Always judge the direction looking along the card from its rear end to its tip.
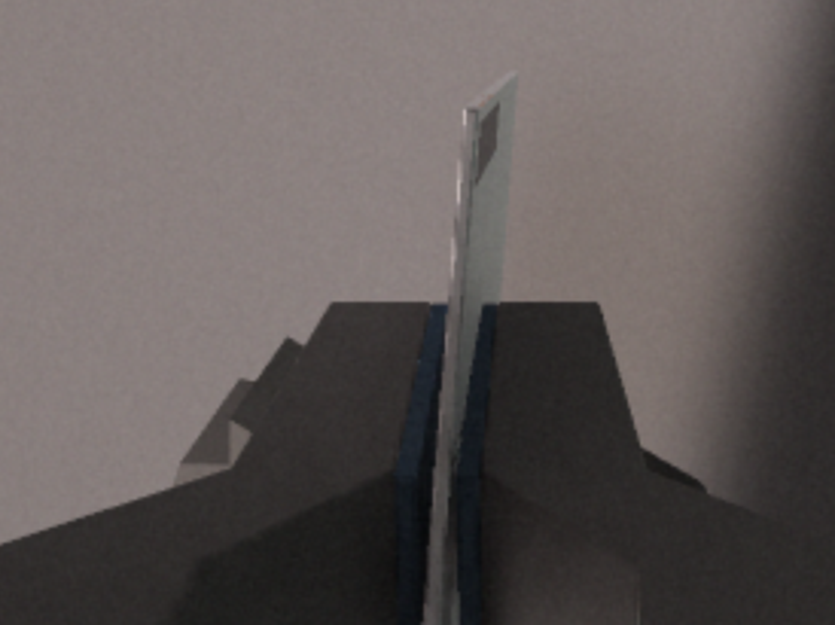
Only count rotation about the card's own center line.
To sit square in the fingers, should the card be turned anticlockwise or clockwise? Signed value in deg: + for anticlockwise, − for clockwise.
5
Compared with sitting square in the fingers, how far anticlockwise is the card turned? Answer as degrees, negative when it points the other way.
-5
